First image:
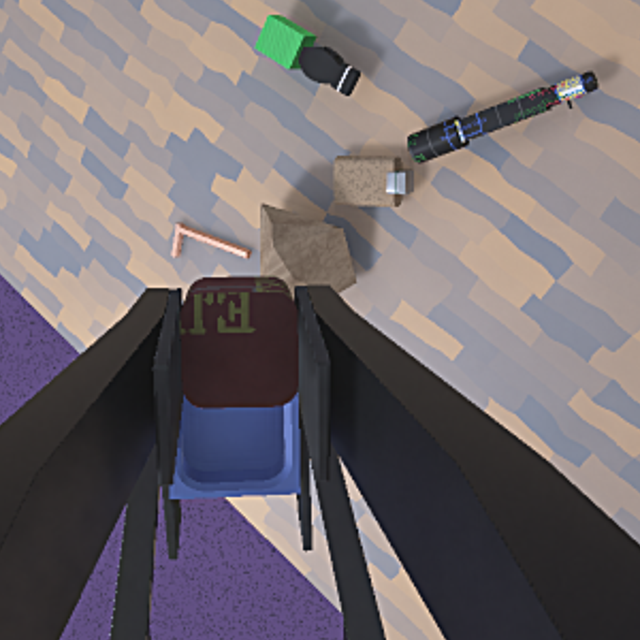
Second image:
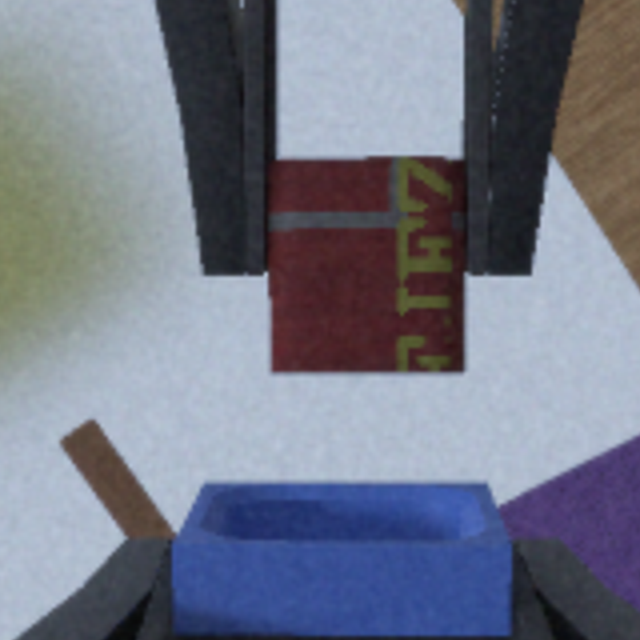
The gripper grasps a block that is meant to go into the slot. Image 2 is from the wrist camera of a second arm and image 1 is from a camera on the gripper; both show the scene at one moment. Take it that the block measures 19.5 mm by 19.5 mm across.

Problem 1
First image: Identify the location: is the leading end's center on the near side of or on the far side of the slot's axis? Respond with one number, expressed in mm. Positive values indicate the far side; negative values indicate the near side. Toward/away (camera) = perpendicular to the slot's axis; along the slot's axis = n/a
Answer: -26.6
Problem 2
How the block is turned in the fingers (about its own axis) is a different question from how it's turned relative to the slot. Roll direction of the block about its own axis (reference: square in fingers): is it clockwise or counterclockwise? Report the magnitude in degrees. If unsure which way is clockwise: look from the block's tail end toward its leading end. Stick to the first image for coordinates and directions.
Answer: 0.0 deg
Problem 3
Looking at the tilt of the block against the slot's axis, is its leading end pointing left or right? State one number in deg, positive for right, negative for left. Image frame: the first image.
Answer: 0.4
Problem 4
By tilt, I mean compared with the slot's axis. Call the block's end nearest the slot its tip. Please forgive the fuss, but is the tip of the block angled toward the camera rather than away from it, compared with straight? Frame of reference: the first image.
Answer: No
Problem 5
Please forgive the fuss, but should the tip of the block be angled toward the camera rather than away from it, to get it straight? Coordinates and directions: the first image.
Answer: Yes
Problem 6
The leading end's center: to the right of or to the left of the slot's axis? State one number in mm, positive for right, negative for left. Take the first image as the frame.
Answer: 1.9
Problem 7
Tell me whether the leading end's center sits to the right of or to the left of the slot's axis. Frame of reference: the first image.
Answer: Right
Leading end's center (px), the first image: (239, 327)
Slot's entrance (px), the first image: (232, 436)
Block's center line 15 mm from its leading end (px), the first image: (239, 343)
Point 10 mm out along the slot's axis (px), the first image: (233, 459)
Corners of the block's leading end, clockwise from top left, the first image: (186, 277), (290, 275), (291, 376), (188, 379)
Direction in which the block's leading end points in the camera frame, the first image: [-0.03, -0.12, 0.99]
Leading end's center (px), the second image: (368, 373)
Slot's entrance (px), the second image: (344, 510)
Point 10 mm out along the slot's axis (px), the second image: (344, 398)
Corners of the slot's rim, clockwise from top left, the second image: (230, 486), (460, 488), (475, 538), (209, 537)
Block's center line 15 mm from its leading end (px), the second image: (368, 225)
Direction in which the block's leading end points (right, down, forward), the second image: [0.00, 1.00, 0.10]
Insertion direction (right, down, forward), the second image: [0.00, 0.97, 0.23]
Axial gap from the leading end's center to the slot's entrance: 9.0 mm
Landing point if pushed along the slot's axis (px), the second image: (367, 459)
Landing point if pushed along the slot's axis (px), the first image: (238, 313)
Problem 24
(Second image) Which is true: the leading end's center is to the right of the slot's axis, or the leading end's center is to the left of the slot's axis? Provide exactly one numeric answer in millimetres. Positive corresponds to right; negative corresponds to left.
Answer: 2.2
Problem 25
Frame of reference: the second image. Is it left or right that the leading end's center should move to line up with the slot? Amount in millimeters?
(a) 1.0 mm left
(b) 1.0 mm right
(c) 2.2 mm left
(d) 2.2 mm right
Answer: c
